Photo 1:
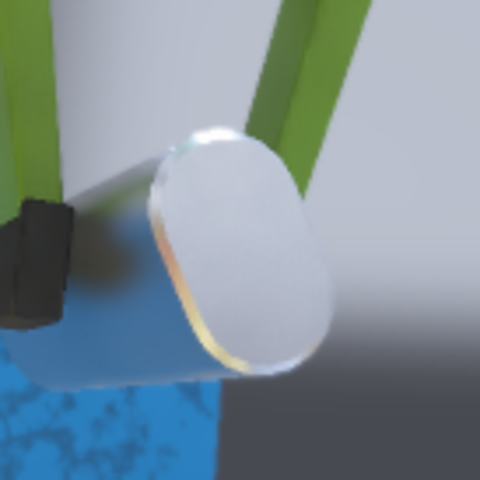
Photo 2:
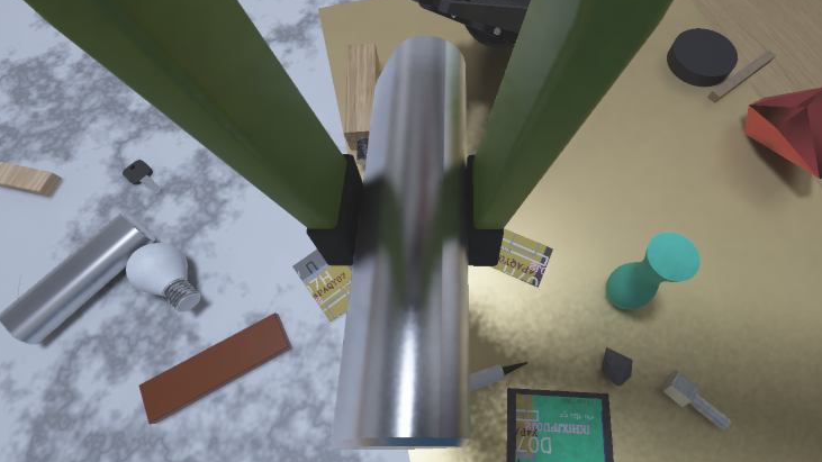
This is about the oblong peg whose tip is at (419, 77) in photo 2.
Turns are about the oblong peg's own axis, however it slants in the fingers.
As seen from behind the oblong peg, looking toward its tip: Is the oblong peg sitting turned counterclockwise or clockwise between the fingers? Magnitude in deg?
30.7° clockwise
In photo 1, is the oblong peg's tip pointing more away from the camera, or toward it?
Toward
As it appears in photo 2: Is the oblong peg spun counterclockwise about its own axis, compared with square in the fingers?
No
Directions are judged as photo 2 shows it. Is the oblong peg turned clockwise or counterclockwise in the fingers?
Clockwise
